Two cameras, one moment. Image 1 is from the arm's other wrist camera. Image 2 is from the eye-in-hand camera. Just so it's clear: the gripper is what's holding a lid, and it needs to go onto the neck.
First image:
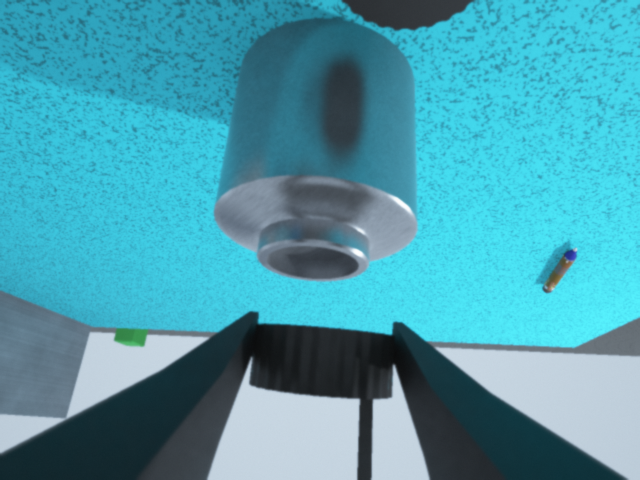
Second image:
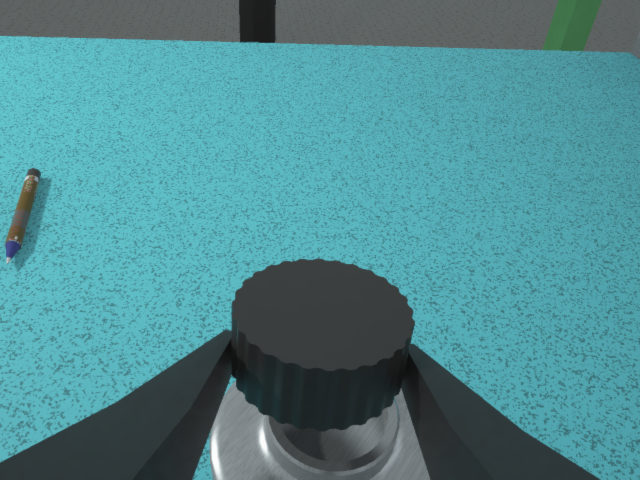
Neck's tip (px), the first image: (312,264)
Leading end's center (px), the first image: (325,330)
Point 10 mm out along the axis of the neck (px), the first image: (310,287)
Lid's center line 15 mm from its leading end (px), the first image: (322,370)
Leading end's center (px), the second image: (317,363)
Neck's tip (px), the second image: (332,409)
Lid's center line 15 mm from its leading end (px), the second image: (321,325)
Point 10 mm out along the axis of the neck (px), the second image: (335,392)
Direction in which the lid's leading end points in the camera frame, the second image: [-0.09, 0.86, 0.49]
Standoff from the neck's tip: 28 mm
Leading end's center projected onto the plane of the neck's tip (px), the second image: (312,414)
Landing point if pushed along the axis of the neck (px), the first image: (329,263)
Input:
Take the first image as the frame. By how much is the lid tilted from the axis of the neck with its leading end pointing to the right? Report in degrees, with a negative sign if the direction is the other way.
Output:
1
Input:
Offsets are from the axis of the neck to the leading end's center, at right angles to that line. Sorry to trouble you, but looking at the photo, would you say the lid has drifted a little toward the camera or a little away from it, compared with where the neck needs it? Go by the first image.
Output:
toward
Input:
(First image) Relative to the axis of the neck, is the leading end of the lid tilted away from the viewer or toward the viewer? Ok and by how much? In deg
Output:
Toward, 10 degrees
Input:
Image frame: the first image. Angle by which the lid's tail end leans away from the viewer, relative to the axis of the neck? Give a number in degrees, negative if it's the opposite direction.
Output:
10
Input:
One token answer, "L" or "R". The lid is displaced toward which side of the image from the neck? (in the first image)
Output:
R
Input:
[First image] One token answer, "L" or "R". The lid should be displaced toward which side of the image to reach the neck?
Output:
L
